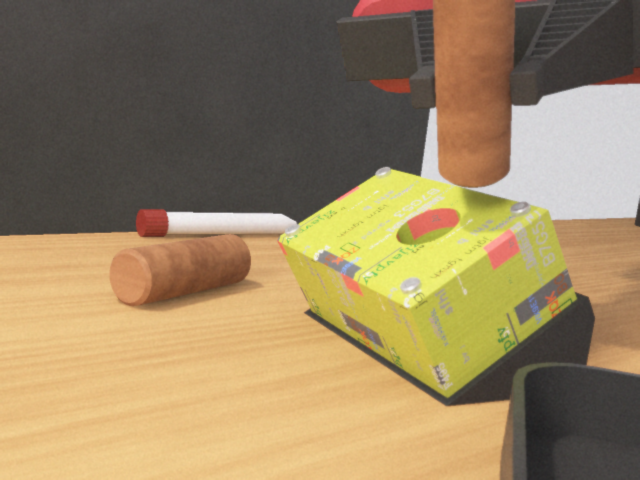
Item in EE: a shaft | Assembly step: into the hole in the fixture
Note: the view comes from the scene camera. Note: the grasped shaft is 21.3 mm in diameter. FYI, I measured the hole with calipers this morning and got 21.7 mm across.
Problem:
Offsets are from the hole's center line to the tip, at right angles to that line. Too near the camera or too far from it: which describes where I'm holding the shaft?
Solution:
Too near the camera.
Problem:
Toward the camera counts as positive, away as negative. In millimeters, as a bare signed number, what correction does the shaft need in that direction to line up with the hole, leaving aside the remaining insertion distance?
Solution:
-6
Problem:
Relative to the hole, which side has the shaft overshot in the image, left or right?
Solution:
Right
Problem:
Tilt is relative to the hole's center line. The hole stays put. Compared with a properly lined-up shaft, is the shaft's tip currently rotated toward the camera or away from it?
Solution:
The tip is rotated 9° away from the camera.
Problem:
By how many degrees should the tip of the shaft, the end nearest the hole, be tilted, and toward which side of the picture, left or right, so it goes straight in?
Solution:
16° to the right
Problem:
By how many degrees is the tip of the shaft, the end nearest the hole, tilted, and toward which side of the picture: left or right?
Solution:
16° to the left
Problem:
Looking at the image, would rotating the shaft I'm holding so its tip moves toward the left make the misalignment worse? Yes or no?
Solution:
Yes
